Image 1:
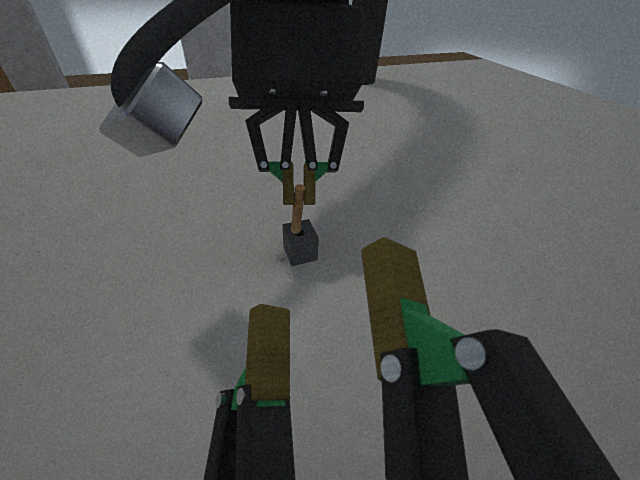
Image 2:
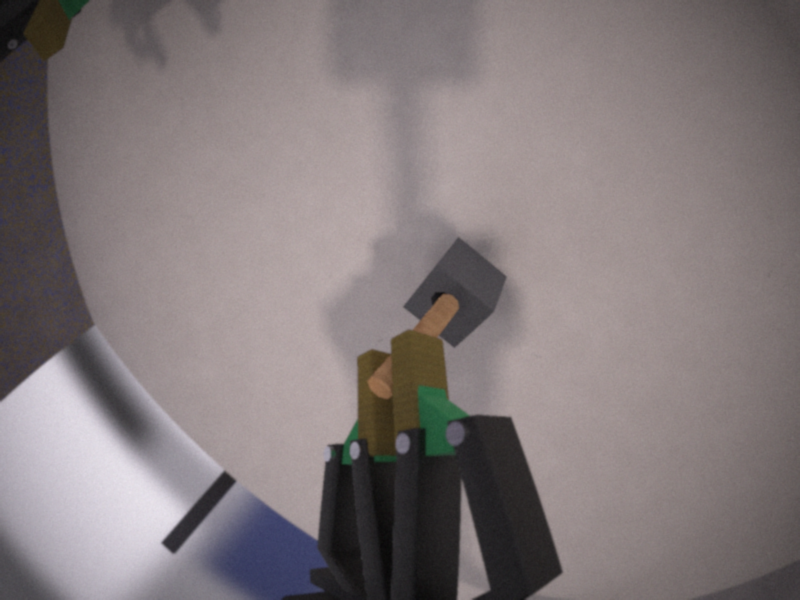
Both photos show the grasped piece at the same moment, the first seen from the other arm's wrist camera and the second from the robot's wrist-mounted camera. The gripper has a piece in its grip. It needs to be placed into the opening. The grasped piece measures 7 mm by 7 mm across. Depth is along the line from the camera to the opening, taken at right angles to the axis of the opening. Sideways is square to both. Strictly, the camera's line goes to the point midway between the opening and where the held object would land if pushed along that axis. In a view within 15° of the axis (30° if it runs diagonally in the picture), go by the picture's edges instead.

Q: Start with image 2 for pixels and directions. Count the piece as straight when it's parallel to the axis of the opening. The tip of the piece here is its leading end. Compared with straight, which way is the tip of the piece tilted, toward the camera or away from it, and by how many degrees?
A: Toward the camera, 3.5°
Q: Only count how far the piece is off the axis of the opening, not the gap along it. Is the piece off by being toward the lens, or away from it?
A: Toward the lens, 2.5 mm.
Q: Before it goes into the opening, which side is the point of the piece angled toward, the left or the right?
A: It's angled toward the right.
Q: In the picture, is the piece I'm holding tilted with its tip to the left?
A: No
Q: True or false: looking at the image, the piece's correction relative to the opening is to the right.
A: False
